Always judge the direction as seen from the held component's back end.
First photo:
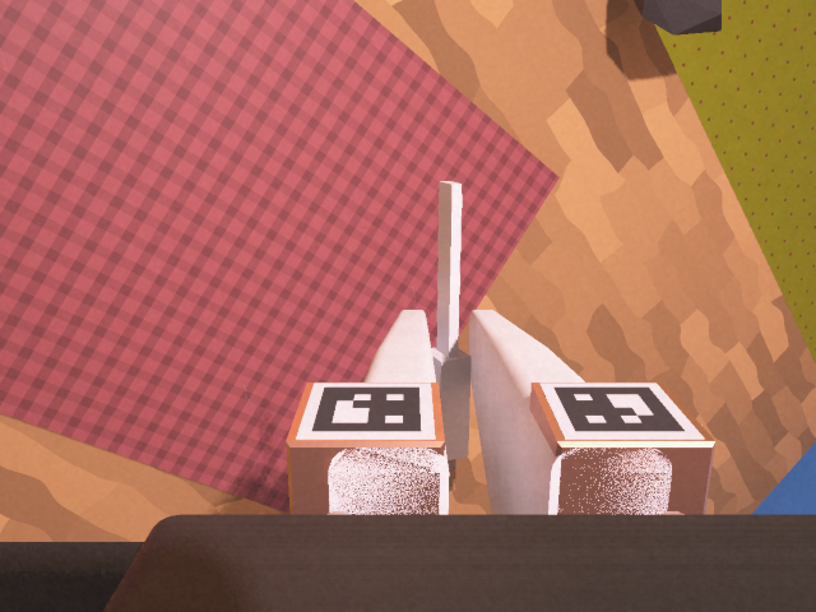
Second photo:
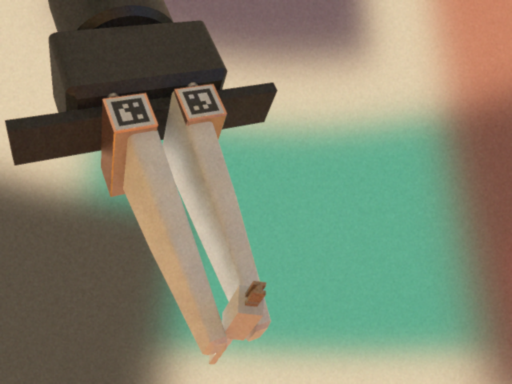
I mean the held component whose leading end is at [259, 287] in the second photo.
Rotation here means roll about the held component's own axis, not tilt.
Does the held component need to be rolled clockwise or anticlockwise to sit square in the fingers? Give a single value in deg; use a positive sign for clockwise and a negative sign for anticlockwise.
25
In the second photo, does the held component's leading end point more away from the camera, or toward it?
Toward
